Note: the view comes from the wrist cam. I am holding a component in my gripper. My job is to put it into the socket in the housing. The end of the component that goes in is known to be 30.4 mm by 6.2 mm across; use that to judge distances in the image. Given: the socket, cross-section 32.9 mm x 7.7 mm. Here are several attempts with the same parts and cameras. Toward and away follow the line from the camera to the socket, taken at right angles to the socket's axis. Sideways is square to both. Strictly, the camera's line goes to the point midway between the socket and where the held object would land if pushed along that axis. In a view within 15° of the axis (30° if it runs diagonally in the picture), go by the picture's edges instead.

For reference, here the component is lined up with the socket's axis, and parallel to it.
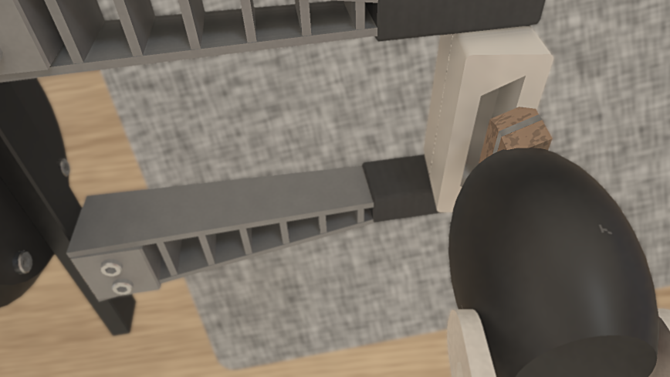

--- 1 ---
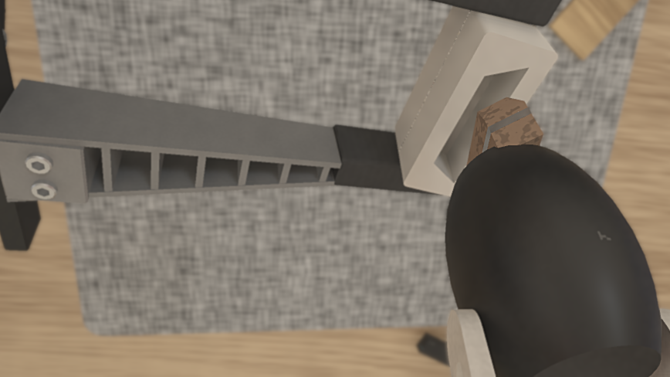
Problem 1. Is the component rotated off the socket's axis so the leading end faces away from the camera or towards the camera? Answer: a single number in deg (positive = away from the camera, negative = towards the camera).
-6
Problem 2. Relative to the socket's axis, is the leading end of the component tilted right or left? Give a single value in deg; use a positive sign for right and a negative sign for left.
-2
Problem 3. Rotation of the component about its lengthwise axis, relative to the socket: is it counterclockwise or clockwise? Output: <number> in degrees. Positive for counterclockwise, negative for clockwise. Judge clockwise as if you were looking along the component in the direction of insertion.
21
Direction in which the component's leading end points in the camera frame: [-0.08, -0.72, 0.69]

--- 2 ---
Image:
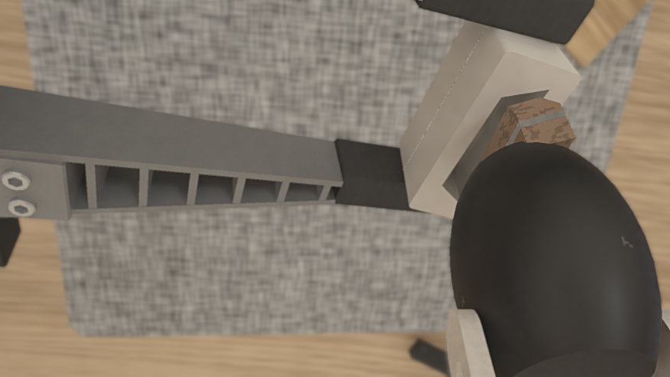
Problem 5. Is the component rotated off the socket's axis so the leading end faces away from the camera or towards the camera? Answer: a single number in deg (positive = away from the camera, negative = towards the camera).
-4
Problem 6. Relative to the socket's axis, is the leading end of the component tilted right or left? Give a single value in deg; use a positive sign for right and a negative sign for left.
4
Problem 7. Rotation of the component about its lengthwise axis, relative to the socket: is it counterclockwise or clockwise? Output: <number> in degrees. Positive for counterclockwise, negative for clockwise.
12
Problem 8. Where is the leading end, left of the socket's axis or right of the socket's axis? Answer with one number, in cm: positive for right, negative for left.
0.33
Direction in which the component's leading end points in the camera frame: [0.03, -0.74, 0.67]

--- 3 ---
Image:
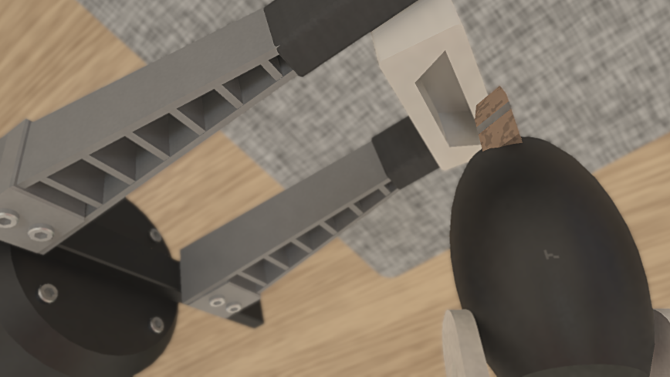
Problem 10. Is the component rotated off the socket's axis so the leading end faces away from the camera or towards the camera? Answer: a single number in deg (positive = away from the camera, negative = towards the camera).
4
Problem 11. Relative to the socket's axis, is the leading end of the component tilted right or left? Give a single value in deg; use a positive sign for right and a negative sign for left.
5
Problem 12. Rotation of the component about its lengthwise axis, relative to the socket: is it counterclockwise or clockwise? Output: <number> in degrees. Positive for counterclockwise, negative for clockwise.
0
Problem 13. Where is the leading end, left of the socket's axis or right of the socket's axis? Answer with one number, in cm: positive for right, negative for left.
0.77
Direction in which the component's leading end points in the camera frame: [0.00, -0.80, 0.60]

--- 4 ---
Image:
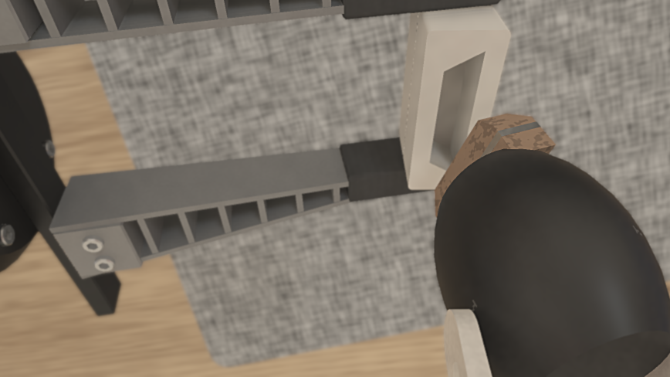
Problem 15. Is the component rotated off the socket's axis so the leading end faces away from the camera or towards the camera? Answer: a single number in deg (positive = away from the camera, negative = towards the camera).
-4
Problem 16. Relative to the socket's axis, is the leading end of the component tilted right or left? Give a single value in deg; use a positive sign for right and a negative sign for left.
-9
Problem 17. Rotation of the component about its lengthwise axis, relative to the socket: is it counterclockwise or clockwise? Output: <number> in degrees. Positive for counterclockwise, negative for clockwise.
-20
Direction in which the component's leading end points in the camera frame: [-0.17, -0.66, 0.74]

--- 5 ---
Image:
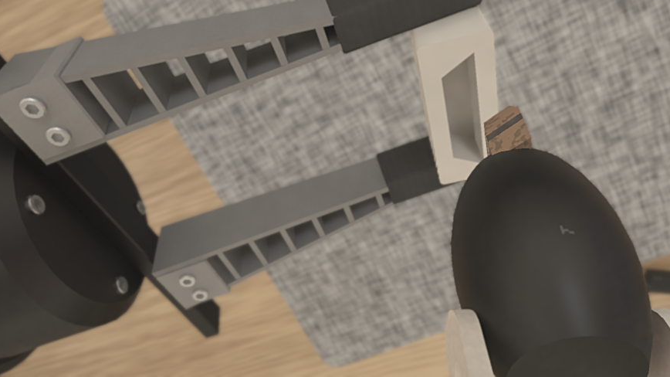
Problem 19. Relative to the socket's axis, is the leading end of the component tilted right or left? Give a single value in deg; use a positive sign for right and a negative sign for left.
3
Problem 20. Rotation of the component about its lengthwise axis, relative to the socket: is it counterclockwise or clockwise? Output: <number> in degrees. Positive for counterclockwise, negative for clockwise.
2
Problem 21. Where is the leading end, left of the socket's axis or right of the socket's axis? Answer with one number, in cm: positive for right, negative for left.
0.43
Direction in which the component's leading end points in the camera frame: [0.05, -0.67, 0.74]

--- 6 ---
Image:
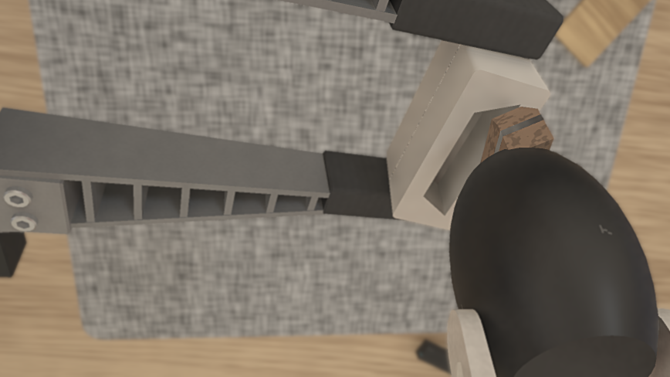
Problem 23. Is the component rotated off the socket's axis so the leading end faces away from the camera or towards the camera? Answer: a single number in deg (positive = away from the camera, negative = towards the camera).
0
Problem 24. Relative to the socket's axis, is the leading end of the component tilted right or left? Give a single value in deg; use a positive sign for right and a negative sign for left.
0
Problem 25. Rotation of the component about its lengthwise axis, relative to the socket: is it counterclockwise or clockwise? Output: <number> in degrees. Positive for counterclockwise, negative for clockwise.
18
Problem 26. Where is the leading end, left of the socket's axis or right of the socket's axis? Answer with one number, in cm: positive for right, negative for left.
0.63
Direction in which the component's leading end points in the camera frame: [0.01, -0.67, 0.74]

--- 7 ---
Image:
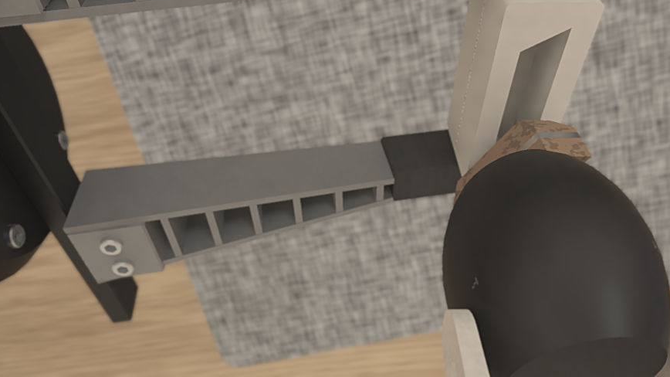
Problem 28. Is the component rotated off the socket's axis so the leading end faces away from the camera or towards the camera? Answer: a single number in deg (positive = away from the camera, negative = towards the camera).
0
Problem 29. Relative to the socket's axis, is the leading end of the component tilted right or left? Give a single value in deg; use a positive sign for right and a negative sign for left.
0
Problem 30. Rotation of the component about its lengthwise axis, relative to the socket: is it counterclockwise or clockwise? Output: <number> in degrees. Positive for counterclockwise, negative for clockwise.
-30
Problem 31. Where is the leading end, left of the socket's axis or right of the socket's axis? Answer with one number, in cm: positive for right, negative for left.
-0.85
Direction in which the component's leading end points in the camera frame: [0.02, -0.67, 0.75]
